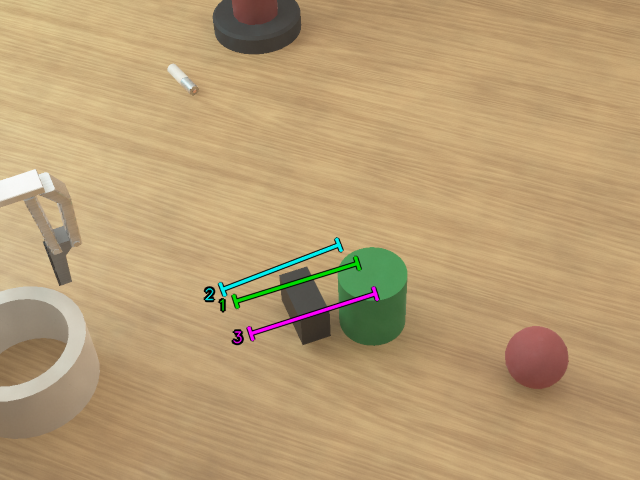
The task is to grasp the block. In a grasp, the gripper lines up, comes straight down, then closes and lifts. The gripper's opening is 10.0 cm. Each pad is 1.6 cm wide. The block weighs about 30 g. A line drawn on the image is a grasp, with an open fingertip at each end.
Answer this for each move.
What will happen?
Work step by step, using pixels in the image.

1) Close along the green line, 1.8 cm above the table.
Open fingertips: (235, 301) and (357, 263)
Way in: clear.
The fingers overlap it by 1.2 cm from their tips.
Width at the pads: 2.2 cm
Once gripped, the pads press on it head-on.
Weight: about 30 g
Center of mass: (304, 305), 2.0 cm horizontally from the middle of where it's gripped
The pads can hold that.
Answer: It's held firmly, and lifts cleanly.
